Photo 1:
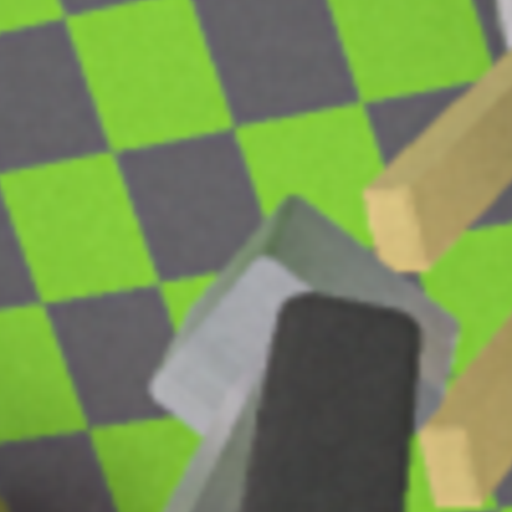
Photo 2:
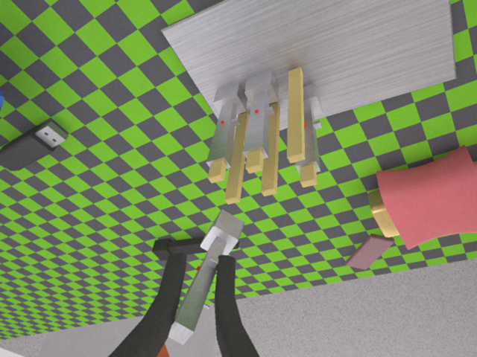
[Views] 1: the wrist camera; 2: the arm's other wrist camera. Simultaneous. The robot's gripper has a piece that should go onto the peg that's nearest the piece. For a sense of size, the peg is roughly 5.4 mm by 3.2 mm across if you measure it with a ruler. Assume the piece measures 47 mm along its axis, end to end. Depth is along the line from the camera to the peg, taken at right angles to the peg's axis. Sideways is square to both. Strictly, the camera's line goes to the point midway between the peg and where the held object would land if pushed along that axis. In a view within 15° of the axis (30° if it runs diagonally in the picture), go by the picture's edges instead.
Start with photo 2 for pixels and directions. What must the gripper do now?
Swing the piece's rear end 10° to the right and 14° away from the viewer, pivoting on its leading end. Twist it 39° clockwise, as seen from its rear end. Shift the piece 0.7 mm to the right and 1.0 mm away from the viewer. Then guide it straight on.

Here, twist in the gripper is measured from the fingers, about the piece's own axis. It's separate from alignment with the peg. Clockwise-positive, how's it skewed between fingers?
+25°

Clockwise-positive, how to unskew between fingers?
-25°
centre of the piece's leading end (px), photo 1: (323, 320)
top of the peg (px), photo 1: (393, 232)
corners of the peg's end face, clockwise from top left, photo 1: (359, 192), (407, 189), (426, 272), (379, 275)
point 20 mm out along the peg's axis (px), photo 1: (244, 382)
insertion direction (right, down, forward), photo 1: [0.34, -0.28, 0.90]
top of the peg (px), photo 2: (232, 201)
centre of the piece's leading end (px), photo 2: (226, 225)
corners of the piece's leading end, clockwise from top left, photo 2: (221, 208), (245, 222), (231, 242), (208, 229)
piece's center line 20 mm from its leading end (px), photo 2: (210, 263)
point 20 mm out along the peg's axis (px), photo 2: (225, 244)
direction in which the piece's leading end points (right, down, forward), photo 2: [0.25, -0.52, 0.82]
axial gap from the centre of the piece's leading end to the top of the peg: 12.6 mm
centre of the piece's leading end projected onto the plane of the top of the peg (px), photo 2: (230, 199)
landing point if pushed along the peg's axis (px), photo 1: (411, 230)

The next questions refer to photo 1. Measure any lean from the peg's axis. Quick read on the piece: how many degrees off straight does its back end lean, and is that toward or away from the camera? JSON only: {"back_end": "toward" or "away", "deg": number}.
{"back_end": "toward", "deg": 15}

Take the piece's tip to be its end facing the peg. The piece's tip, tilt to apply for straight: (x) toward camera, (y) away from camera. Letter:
x
